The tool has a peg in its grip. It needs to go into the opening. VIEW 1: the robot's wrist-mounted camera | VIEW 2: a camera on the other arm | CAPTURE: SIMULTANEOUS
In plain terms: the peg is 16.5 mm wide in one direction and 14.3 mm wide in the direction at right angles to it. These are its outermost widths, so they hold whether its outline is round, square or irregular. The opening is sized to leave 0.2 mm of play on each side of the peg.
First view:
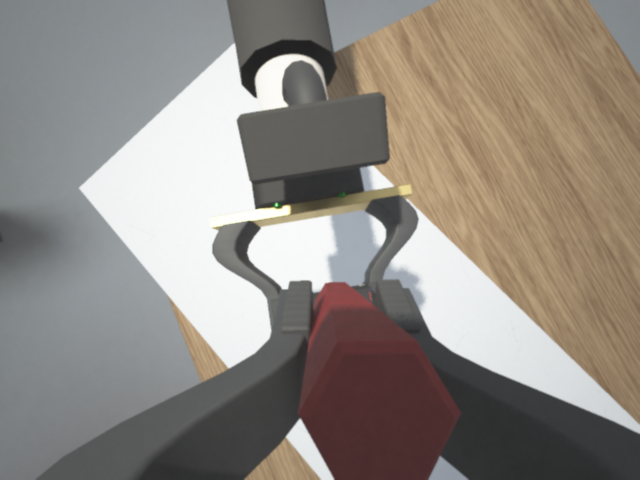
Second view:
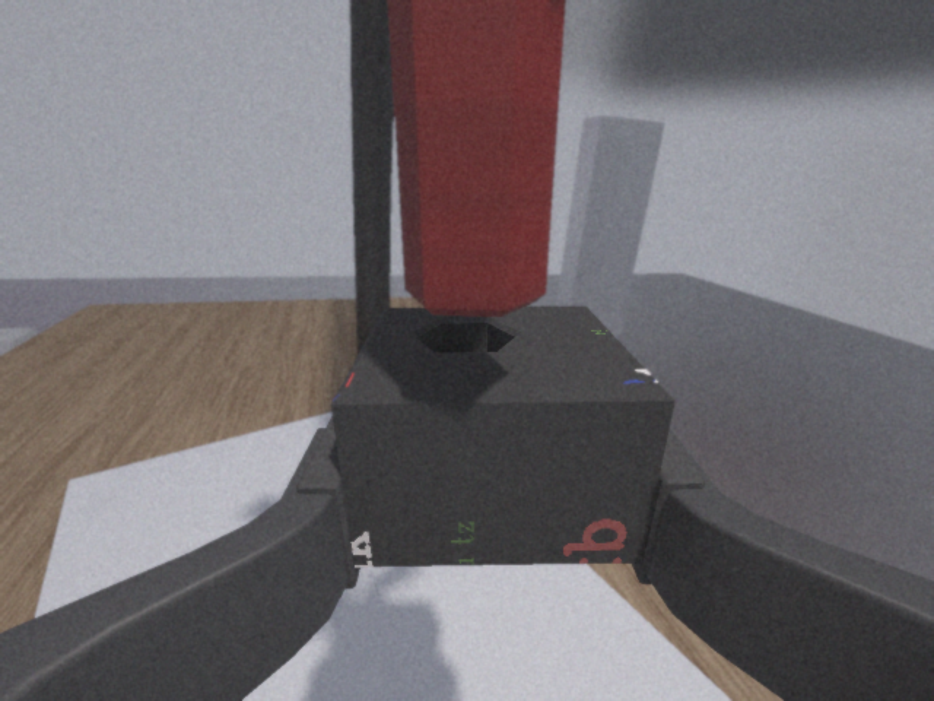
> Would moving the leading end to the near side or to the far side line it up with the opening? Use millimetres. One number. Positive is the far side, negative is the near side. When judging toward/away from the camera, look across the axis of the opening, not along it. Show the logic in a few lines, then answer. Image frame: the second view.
The second view: leading end at x=473, y=300, opening at x=465, y=332
The first view: leading end at x=335, y=299, opening at x=343, y=339
Let g be the gap along the axis, d the offset away from the second view's camera, and s the offset to the right in the second view
s ≈ 1.1 mm
In the second view it looks 3.8 mm out along the axis: 0.93 g + 0.36 d = 3.8
In the first view it looks -15.8 mm out along the axis: 0.24 g + 0.96 d - 0.15 s = -15.8
Solving: g = 11.5 mm, d = -19.2 mm
=> 19.2

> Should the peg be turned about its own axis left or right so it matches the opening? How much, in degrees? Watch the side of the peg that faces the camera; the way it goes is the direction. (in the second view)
Right, 9°
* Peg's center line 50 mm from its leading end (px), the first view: x=345, y=326
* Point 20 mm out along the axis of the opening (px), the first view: x=347, y=352
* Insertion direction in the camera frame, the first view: [0.01, 0.12, 0.99]
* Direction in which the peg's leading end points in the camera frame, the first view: [0.01, 0.09, 1.00]
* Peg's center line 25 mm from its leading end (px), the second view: x=474, y=44
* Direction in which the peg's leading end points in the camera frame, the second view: [0.01, 0.93, 0.36]
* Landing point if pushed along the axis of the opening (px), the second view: x=473, y=387
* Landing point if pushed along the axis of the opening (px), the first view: x=334, y=296
